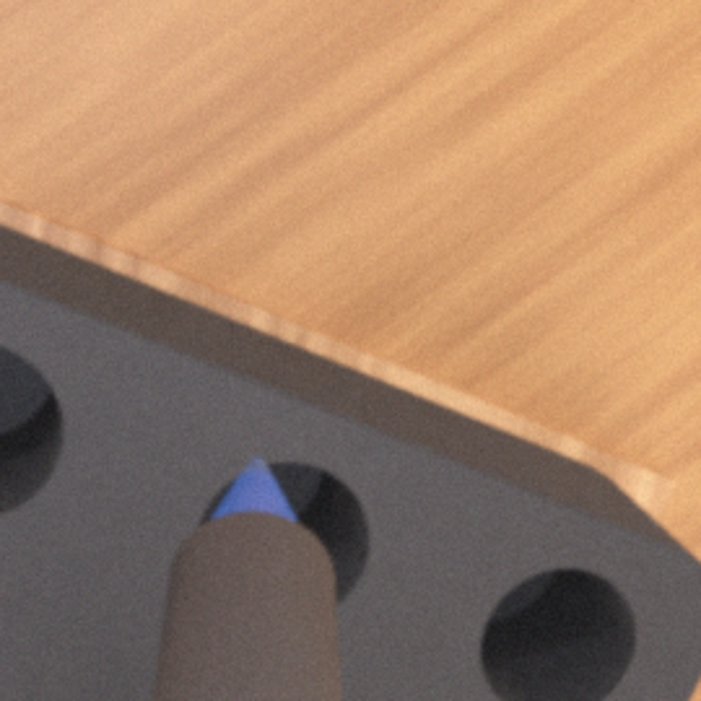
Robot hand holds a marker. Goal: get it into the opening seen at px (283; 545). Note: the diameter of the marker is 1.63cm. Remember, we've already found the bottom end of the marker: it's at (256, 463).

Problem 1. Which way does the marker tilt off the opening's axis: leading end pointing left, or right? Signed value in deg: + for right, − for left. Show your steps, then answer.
Leading end at (256, 463)
50 mm back along its center line: (248, 683)
If it were straight, that would be at (329, 624)
The difference has a component of 98.1 px left
At about 11.37 px/mm, that's 98.1 / 11.37 = 8.6 mm
Its rear end leans asin(8.6 / 50) = 10° that way, so its leading end points right
So: 10

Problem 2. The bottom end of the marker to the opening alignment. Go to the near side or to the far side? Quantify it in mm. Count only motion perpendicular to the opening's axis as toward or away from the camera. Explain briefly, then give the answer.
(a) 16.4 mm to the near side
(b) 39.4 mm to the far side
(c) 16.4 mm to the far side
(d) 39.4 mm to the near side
Leading end at (256, 463), opening at (283, 545)
Gap along the axis ≈ 14.5 mm
Pushed straight in, it lands at (241, 429)
Its miss has a component of 123.4 px to the near side
Scale that way ≈ 7.54 px/mm
Offset = 123.4 / 7.54 = 16.4 mm
So: c

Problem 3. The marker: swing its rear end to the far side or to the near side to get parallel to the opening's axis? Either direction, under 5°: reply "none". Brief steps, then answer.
Leading end at (256, 463)
50 mm back along its center line: (248, 683)
If it were straight, that would be at (329, 624)
The difference has a component of 23.7 px to the far side
At about 10.21 px/mm, that's 23.7 / 10.21 = 2.3 mm
Its rear end leans asin(2.3 / 50) = 3° that way, so its leading end points to the near side
So: none
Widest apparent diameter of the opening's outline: 176 px
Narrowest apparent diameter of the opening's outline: 162 px
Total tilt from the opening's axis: 10°
